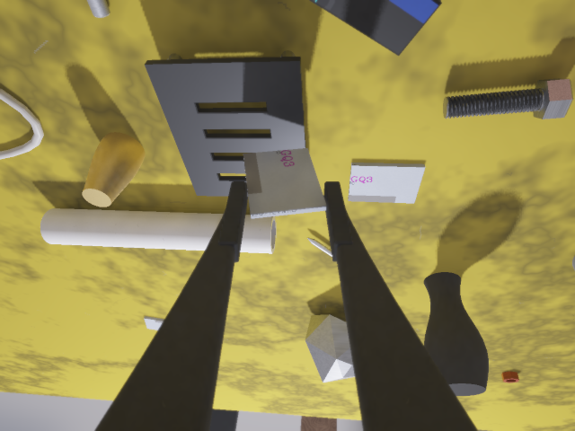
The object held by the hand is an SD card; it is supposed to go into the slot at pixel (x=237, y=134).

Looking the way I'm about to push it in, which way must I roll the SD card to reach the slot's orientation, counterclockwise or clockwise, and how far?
Counterclockwise, 5°.

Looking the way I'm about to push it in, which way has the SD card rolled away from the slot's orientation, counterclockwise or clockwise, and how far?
Clockwise, 5°.

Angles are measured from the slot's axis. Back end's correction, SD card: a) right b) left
b

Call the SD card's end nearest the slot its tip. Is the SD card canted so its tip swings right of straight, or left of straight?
Left

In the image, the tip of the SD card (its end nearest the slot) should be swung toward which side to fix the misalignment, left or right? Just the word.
right

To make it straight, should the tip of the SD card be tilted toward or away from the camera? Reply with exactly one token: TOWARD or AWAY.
TOWARD

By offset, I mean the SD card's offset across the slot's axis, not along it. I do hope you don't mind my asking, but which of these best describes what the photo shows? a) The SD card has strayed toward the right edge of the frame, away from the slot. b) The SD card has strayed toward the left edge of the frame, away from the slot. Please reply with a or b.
a
